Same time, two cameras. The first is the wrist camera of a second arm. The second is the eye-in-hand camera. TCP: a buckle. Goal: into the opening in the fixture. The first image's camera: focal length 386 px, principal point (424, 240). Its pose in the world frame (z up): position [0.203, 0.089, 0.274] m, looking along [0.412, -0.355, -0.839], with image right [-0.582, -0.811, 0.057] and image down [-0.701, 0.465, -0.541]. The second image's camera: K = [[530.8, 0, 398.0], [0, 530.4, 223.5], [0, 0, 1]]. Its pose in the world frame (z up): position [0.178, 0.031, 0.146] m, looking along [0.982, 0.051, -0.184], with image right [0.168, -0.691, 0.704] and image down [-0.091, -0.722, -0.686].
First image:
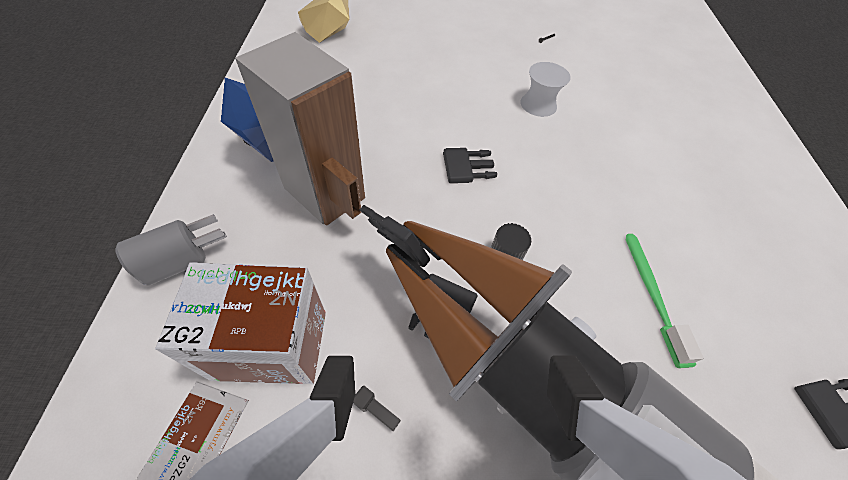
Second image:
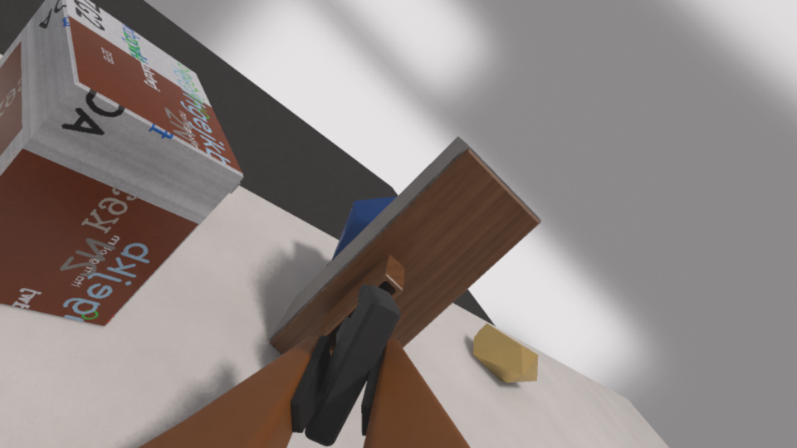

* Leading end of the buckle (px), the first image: (371, 219)
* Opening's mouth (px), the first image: (355, 199)
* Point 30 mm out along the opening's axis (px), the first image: (388, 228)
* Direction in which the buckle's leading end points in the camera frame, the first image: [-0.72, -0.46, 0.52]
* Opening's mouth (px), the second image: (358, 316)
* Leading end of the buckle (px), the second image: (347, 328)
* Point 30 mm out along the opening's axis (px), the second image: (345, 360)
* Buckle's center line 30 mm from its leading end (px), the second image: (351, 360)
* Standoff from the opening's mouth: 20 mm
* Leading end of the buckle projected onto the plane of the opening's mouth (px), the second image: (355, 302)
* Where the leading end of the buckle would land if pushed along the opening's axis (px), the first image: (349, 200)

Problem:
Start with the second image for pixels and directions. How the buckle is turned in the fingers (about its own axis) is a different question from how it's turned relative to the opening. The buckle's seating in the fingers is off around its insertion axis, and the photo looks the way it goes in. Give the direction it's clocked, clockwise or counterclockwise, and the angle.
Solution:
clockwise, 27°

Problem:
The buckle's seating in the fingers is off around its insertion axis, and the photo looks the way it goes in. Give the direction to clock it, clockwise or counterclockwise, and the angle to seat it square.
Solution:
counterclockwise, 27°

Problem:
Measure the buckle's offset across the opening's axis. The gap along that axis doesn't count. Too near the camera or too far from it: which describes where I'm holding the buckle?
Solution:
Too near the camera.

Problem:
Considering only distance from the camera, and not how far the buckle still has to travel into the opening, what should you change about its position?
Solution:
Move it farther from the camera

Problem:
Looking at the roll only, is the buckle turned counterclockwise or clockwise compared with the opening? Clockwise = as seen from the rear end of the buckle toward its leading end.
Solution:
Counterclockwise

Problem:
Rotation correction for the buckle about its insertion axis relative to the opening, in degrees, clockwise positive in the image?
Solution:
+16

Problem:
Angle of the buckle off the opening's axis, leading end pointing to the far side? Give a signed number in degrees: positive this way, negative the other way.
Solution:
12

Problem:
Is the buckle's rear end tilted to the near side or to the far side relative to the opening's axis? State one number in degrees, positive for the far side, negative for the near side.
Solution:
-12

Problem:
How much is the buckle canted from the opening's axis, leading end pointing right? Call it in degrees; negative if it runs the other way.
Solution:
-6

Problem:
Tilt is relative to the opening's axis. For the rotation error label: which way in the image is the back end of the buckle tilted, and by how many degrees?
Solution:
Right, 6°

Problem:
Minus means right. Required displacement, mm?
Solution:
-2 mm

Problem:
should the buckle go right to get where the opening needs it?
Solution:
yes
